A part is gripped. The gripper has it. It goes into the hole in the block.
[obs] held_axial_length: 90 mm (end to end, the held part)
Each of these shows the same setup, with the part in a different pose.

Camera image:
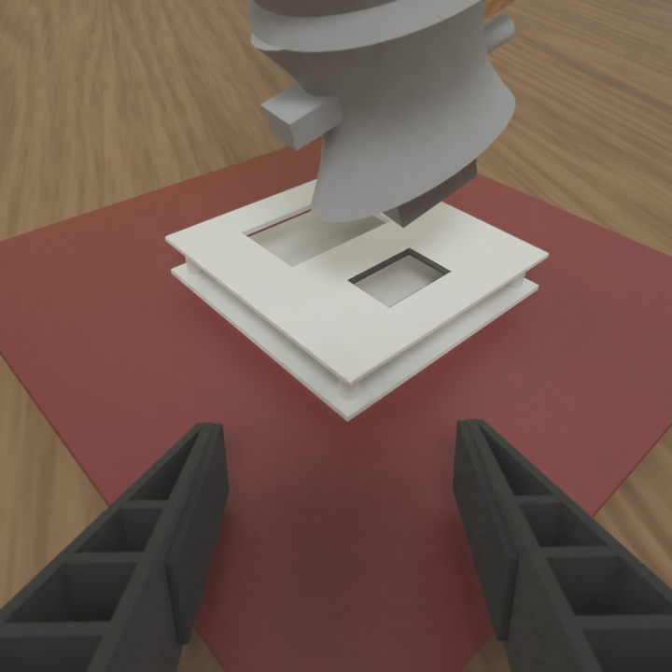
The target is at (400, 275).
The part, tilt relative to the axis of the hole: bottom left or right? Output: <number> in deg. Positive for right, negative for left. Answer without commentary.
13
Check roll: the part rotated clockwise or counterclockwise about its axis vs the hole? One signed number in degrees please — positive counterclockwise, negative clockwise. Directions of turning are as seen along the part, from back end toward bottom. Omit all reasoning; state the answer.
-8
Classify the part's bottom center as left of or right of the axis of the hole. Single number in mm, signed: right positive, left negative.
2.7
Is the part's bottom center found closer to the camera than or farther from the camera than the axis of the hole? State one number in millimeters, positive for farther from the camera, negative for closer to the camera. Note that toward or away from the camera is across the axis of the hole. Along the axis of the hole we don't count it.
-2.6
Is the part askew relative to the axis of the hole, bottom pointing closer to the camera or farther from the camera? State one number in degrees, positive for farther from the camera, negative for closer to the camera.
15
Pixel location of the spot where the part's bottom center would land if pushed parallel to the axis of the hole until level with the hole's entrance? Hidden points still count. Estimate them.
(409, 282)

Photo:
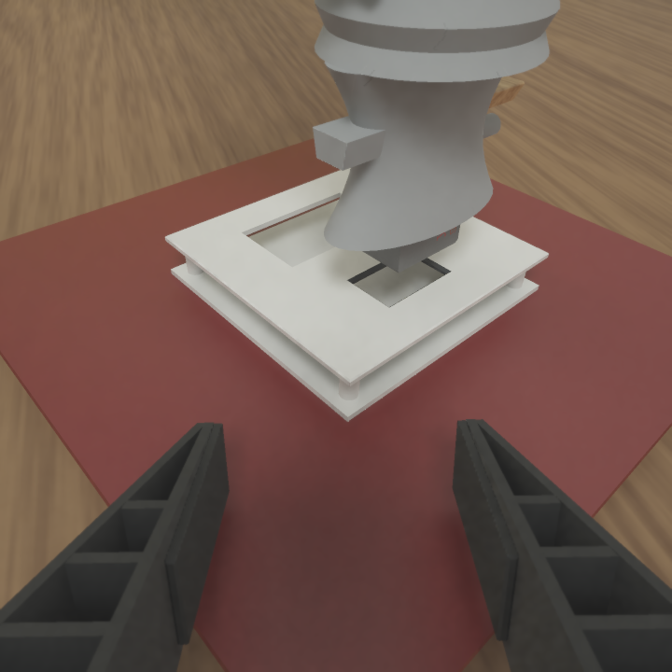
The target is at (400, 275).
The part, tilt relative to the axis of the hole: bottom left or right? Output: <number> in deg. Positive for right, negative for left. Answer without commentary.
1
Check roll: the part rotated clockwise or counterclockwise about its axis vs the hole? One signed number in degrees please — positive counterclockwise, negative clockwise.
-1
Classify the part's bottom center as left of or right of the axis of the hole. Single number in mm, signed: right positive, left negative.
1.5
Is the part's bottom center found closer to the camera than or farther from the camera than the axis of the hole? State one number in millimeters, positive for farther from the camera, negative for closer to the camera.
1.3
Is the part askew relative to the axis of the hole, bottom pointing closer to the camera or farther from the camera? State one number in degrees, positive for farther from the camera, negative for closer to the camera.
0
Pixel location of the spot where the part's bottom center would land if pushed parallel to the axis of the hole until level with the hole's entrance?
(405, 273)

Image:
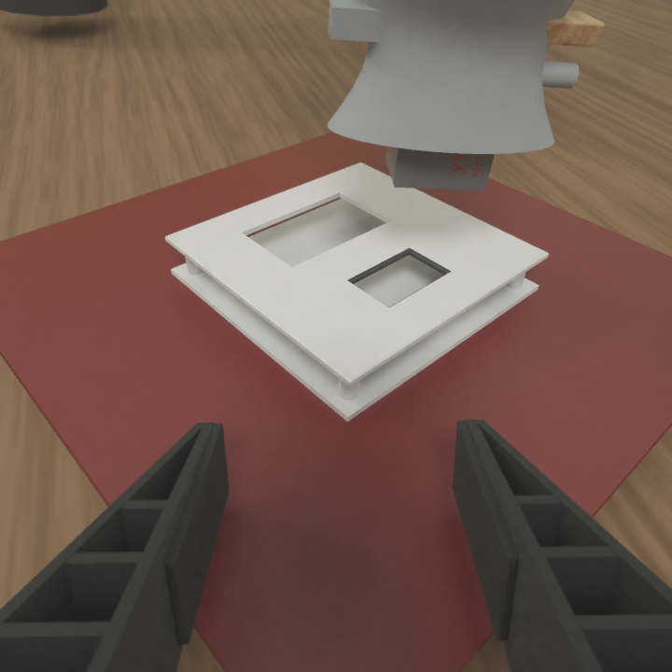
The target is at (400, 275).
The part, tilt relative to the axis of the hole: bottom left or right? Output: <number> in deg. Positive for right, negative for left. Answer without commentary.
-2
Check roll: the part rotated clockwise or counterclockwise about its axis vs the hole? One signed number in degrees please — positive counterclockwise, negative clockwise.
-39
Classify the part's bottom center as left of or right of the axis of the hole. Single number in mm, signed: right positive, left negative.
5.4
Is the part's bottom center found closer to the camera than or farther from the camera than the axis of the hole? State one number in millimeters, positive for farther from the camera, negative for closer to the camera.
7.5
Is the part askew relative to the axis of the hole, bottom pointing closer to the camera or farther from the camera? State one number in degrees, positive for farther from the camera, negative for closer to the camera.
-3
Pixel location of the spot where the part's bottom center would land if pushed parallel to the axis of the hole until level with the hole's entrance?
(421, 263)

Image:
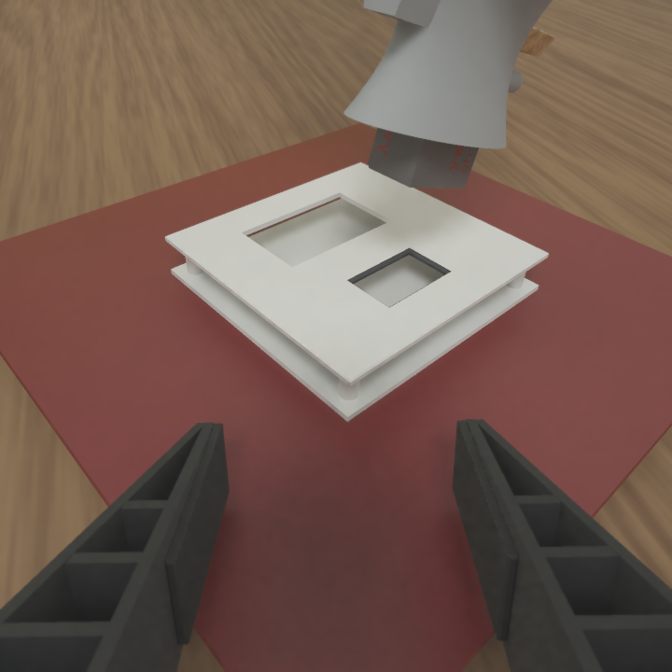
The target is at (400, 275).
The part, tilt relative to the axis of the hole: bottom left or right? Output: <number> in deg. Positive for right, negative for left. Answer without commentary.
-11
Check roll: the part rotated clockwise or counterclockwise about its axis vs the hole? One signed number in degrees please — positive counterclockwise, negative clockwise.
0
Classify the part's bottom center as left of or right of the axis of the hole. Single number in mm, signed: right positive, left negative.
1.2
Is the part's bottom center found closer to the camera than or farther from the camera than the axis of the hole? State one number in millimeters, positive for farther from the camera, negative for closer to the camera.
2.5
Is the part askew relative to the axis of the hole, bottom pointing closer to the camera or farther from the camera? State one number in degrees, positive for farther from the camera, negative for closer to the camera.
-15
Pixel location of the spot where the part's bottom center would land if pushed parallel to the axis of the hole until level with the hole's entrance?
(405, 271)

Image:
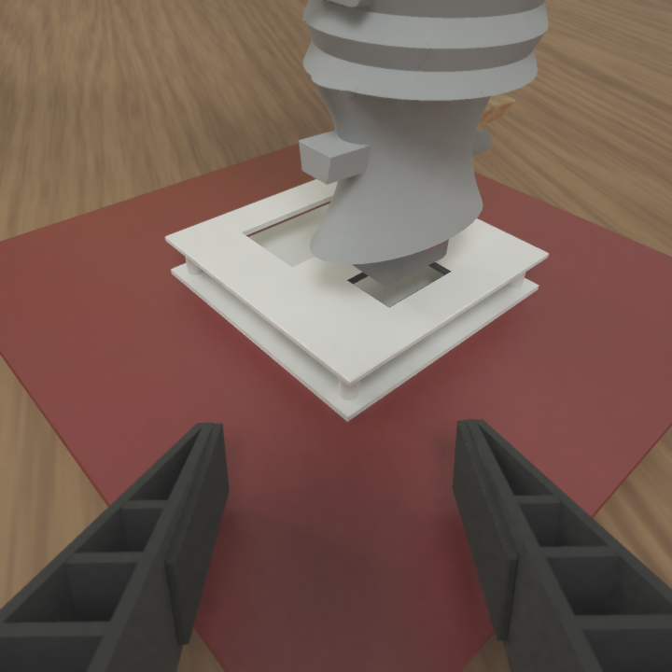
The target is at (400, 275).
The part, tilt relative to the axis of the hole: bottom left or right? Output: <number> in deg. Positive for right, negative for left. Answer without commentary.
0
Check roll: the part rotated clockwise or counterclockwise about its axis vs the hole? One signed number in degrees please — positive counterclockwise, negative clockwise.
-2
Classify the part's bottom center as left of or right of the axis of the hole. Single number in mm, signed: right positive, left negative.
-1.2
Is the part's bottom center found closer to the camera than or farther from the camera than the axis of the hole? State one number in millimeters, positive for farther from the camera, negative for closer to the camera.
-1.4
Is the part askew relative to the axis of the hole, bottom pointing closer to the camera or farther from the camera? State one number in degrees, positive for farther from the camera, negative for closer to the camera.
-1
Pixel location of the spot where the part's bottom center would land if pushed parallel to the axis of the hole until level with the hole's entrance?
(395, 278)

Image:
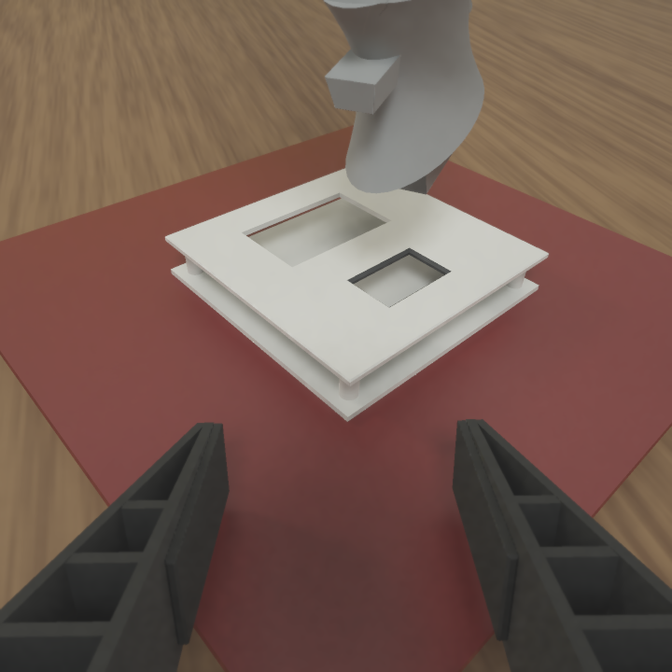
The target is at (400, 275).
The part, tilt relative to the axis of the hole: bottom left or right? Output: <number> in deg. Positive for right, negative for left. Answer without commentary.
8
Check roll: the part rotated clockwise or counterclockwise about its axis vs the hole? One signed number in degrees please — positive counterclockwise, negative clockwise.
19
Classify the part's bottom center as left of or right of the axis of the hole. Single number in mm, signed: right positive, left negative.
1.4
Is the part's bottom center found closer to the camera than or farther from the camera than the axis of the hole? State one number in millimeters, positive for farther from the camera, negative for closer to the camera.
9.7
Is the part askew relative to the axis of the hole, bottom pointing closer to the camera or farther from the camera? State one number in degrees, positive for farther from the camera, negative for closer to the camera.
12
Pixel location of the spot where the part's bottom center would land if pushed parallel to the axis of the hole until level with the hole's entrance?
(407, 257)

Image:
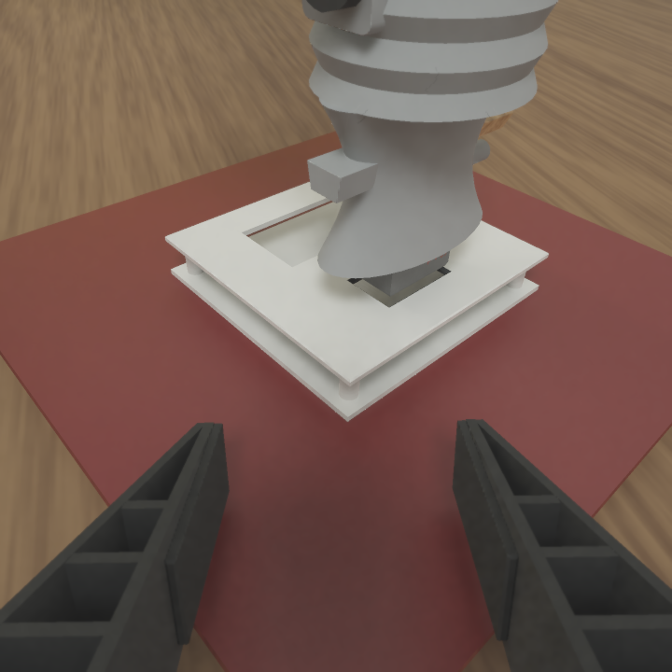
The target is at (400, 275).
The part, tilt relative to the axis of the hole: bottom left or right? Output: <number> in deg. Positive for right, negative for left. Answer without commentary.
0
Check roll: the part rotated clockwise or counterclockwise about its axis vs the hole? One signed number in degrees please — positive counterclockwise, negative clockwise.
0
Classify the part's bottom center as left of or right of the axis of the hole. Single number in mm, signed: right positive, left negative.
0.0
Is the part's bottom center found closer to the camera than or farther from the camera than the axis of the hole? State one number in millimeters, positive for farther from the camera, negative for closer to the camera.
0.0
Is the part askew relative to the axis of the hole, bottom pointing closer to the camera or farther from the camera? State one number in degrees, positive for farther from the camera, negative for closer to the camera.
0
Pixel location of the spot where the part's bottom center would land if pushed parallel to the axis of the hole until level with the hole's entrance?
(400, 275)

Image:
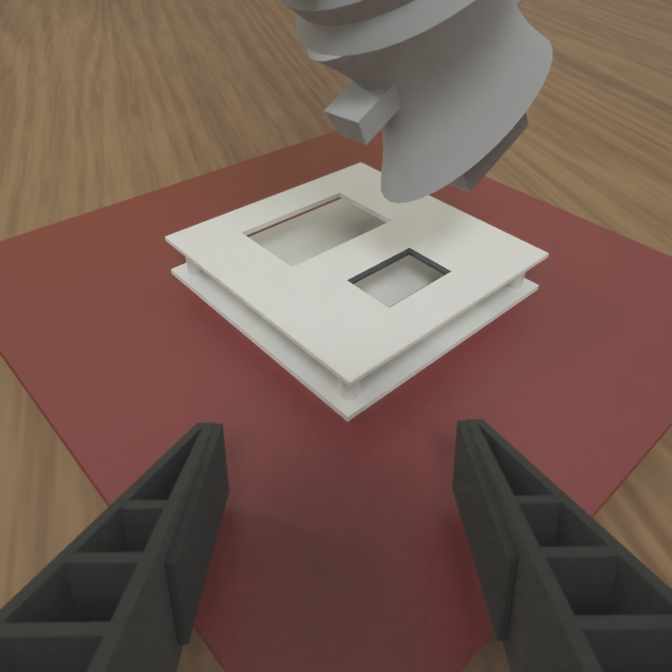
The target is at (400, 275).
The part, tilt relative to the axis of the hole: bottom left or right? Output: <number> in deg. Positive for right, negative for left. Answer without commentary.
22
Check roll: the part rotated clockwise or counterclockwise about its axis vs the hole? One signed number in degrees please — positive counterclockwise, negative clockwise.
-2
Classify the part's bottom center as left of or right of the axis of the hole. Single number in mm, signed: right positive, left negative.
15.1
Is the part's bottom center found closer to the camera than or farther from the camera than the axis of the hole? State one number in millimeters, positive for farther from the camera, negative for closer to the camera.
11.8
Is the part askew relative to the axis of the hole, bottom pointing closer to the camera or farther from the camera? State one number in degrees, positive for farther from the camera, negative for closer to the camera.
22
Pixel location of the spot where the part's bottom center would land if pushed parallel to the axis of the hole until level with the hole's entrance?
(457, 260)
